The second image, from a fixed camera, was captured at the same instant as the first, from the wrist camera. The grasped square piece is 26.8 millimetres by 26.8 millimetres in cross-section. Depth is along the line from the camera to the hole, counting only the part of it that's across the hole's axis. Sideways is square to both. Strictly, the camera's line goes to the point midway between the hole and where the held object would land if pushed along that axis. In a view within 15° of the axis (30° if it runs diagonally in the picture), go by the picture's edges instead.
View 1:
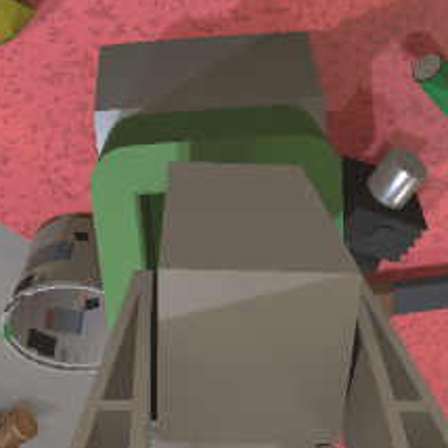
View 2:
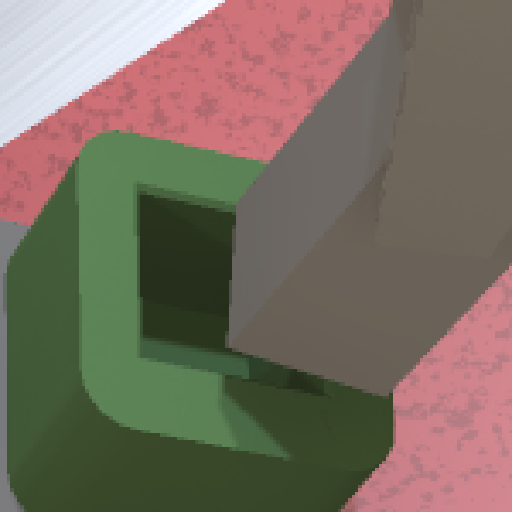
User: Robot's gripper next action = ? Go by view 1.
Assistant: Twist the grasped square piece 5° counterclockwise, as seen from its rear end. Shift the grasped square piece 0.46 cm left and 0.93 cm to the far side. Then slide it straight in.
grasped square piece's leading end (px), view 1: [232, 226]
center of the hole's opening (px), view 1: [213, 256]
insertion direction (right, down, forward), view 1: [0.04, -0.45, 0.89]
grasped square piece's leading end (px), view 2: [310, 300]
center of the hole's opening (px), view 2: [233, 289]
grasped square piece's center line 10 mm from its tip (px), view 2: [340, 266]
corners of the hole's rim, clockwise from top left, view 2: [140, 188], [318, 227], [327, 391], [144, 354]
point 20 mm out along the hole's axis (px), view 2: [286, 220]
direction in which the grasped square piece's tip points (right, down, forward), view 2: [-0.46, 0.42, 0.78]
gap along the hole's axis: 0.74 cm
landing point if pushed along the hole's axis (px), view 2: [291, 324]
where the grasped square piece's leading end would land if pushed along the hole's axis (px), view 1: [230, 214]
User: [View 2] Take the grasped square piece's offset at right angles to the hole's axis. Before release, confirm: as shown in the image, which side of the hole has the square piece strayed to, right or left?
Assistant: Right
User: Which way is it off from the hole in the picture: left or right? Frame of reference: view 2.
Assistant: Right
